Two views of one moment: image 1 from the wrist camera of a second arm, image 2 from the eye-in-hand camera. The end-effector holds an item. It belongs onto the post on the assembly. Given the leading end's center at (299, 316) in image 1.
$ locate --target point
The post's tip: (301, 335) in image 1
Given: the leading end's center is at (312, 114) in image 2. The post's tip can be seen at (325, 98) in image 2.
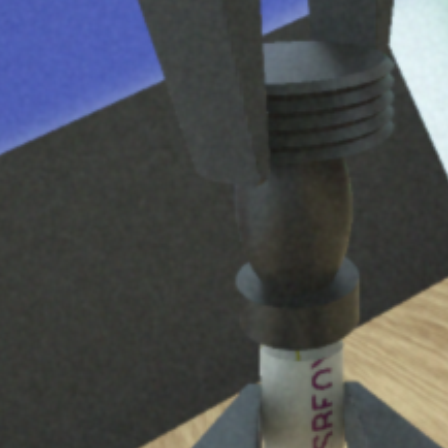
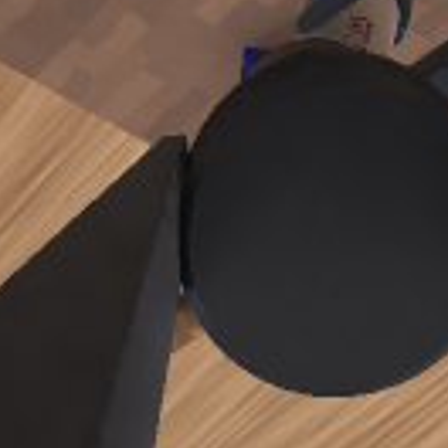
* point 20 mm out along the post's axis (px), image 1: (299, 248)
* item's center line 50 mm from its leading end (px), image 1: (287, 99)
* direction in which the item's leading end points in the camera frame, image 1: [0.05, 0.91, 0.41]
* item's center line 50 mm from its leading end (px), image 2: (337, 216)
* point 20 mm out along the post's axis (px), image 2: (309, 142)
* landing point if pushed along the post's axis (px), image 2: (315, 107)
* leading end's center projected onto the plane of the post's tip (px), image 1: (299, 331)
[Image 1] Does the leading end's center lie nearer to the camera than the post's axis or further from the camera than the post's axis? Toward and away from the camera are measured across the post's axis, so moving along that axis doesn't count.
further
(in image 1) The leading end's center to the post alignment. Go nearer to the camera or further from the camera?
nearer
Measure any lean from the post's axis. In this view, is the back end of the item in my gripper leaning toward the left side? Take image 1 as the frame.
Yes
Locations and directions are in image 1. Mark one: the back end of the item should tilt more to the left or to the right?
right
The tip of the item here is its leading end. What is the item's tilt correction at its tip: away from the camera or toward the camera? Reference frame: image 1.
The tip needs 13° toward the camera.
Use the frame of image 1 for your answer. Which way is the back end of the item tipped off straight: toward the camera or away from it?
The back end is tipped toward the camera.
